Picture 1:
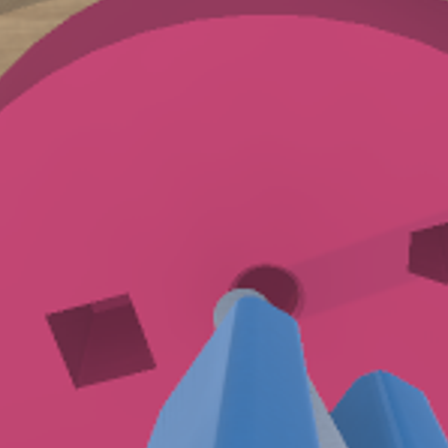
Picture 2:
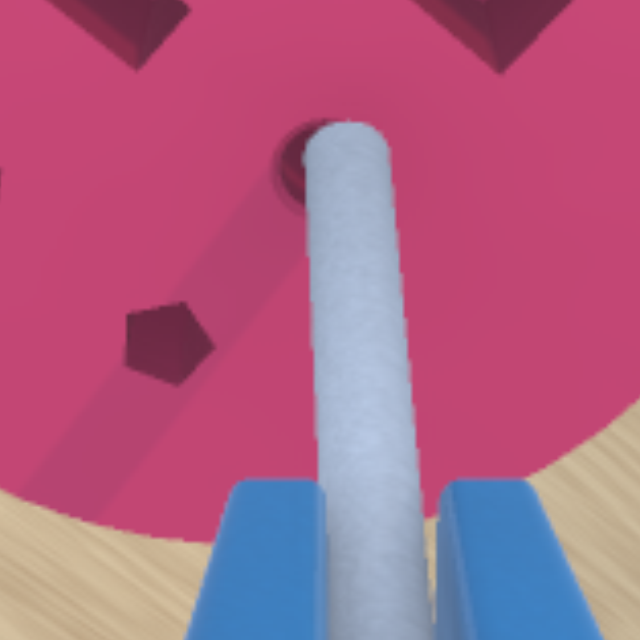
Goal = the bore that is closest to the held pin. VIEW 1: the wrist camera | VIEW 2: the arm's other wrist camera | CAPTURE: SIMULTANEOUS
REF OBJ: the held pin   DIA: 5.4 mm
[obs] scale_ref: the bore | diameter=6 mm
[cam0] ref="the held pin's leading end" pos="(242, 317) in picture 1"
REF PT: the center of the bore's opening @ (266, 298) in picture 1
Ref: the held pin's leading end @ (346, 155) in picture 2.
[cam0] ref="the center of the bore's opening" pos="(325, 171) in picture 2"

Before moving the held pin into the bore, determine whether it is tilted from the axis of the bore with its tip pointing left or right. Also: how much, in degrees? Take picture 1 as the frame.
left, 7°
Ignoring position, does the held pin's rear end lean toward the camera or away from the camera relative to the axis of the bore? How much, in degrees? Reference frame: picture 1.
toward, 15°
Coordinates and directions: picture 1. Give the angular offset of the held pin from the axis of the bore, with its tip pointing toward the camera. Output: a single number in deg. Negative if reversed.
-15
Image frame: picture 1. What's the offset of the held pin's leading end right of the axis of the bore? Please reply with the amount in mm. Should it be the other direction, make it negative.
-2.1
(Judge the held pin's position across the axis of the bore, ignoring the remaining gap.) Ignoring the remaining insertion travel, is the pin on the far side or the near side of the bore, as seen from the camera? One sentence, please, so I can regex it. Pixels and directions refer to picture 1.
It is on the far side.
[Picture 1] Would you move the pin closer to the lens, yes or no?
Yes
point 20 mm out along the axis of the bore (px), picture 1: (261, 408)
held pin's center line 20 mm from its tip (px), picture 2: (361, 370)
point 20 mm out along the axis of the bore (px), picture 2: (327, 299)
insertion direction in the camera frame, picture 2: [0.00, -0.42, 0.91]
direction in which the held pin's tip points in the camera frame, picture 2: [-0.03, -0.67, 0.74]
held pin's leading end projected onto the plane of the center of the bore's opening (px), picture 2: (346, 143)
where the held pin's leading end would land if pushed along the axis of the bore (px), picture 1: (243, 306)
